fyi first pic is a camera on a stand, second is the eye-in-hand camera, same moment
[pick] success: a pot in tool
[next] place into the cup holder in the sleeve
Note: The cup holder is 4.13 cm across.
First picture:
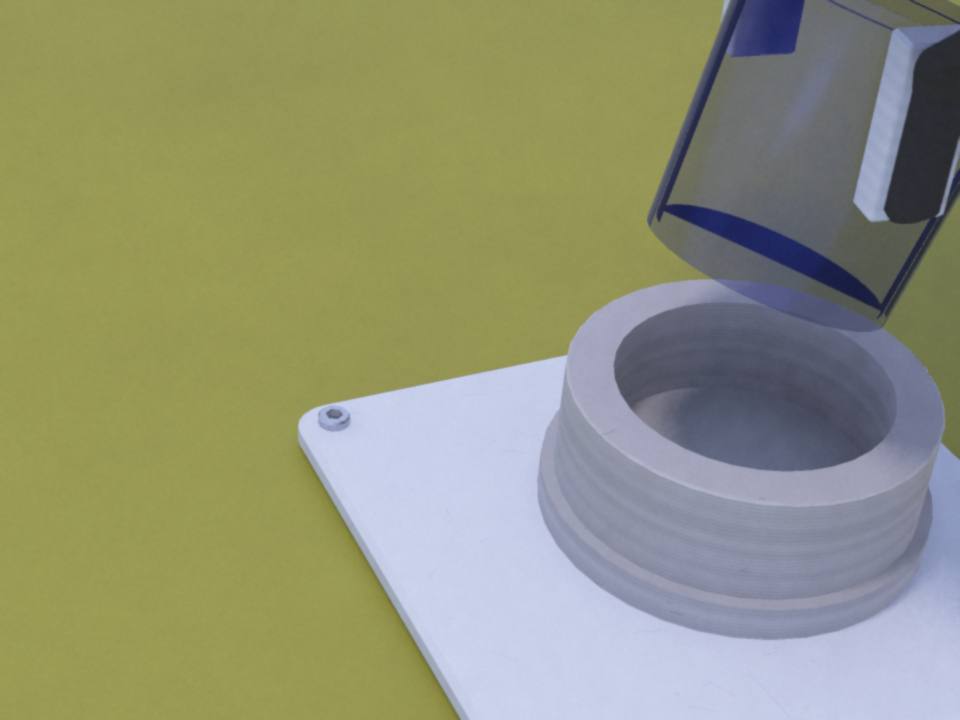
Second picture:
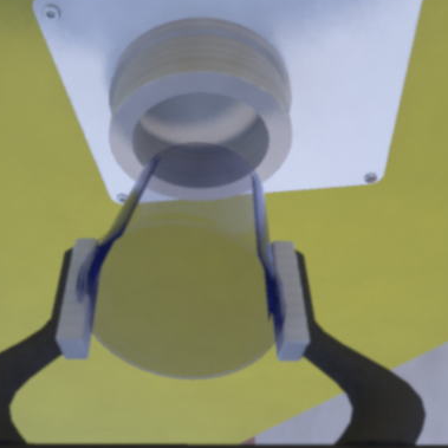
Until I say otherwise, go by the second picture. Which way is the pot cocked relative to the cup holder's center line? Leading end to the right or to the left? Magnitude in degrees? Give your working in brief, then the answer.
Leading end at (199, 200)
30 mm back along its center line: (185, 272)
If it were straight, that would be at (200, 301)
The difference has a component of 13.9 px to the left
At about 4.37 px/mm, that's 13.9 / 4.37 = 3.2 mm
Its back end leans asin(3.2 / 30) = 6° that way, so its leading end points to the right
Answer: Right, 6°

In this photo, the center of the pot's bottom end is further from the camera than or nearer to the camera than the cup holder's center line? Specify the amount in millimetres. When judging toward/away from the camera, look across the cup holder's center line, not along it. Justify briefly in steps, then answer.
The second picture: leading end at (199, 200), cup holder at (200, 145)
The first picture: leading end at (766, 266), cup holder at (754, 381)
Let g be the gap along the axis, d the offset away from the second picture's camera, and s the offset to the right in the second picture
s ≈ -0.5 mm
In the second picture it looks 15.3 mm out along the axis: 0.72 g + 0.7 d = 15.3
In the first picture it looks 15.9 mm out along the axis: 0.82 g - 0.3 d - 0.48 s = 15.9
Solving: g = 19.7 mm, d = 1.6 mm
Answer: Further, 1.6 mm

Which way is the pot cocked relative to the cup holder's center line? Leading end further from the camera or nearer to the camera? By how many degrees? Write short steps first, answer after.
If it were straight, the pot would be seen about 52° from end-on
It's seen about 33° from end-on
Its back end leans 52 - 33 = 19° nearer to the camera, so its leading end points further from the camera
Answer: Further, 19°

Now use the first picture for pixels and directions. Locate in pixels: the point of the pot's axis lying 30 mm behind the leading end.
(861, 68)

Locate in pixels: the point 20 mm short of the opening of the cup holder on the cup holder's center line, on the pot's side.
(779, 265)

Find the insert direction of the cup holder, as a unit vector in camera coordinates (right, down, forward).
[-0.08, 0.81, 0.58]

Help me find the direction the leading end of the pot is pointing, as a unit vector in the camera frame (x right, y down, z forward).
[-0.36, 0.86, 0.36]

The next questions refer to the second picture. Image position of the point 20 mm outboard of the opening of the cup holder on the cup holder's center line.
(201, 197)

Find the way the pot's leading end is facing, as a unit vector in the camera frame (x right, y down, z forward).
[0.11, -0.45, 0.89]

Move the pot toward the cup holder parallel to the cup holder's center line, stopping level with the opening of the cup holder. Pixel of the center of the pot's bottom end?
(199, 149)

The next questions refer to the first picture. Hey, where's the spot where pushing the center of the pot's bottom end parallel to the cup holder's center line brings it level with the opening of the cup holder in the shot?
(743, 381)
